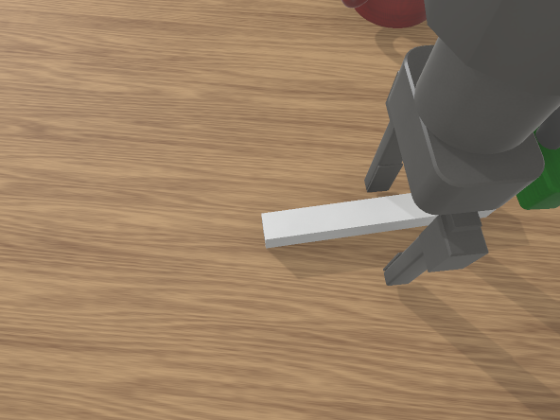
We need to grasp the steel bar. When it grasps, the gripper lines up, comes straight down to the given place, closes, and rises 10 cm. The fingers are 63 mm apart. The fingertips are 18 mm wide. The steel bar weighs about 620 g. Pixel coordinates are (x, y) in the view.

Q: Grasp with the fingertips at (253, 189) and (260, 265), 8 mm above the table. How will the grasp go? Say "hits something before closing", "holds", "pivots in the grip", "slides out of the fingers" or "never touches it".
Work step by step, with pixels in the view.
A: Way in: clear.
The fingers overlap it by 13 mm from their tips.
Width at the pads: 21 mm
Once gripped, the pads press on it head-on.
Weight: about 620 g
Center of mass: (377, 215), 89 mm horizontally from the middle of where it's gripped
That's more twist than the pads can resist.
Answer: pivots in the grip
